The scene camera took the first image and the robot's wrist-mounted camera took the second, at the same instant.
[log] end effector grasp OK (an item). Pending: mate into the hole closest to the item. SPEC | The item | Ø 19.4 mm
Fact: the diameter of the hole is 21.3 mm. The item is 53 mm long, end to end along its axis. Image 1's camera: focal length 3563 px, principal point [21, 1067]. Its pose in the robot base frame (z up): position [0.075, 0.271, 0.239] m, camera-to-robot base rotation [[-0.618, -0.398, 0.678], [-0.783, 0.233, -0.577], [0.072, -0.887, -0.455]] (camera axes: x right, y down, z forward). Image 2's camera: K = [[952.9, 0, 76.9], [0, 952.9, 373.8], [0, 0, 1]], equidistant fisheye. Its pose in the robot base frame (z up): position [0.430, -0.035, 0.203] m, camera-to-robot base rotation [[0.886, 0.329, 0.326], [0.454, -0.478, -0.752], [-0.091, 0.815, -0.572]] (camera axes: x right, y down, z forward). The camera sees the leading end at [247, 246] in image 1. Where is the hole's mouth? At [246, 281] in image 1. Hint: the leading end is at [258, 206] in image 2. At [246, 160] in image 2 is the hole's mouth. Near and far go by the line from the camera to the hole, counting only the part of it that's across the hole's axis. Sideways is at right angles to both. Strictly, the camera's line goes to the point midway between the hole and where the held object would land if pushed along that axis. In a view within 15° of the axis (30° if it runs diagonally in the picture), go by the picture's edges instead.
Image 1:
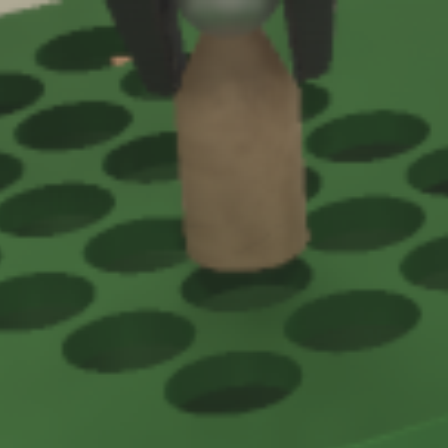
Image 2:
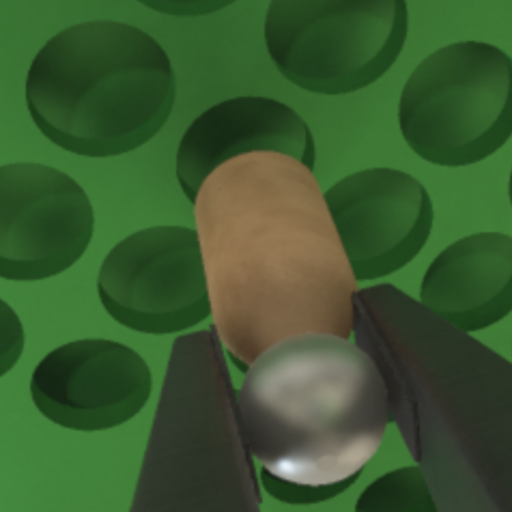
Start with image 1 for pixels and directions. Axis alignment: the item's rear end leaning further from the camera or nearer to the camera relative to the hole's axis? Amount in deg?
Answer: 0°
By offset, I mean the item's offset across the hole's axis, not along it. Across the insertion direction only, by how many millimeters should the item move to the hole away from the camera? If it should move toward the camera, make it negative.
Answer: -6.4 mm
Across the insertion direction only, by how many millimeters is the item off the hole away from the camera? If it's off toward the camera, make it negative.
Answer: +6.4 mm
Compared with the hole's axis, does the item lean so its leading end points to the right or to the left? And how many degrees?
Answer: 3° left
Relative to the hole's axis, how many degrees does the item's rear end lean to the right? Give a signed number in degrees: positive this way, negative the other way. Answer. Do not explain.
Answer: 3
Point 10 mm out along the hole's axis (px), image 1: [239, 223]
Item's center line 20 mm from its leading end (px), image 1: [238, 129]
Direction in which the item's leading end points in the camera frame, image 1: [0.11, 0.79, 0.61]
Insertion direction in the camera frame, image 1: [0.15, 0.79, 0.60]
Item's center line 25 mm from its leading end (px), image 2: [286, 306]
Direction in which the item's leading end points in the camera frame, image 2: [0.01, -0.66, 0.75]
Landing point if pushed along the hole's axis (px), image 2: [254, 196]
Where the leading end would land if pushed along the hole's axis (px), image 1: [249, 263]
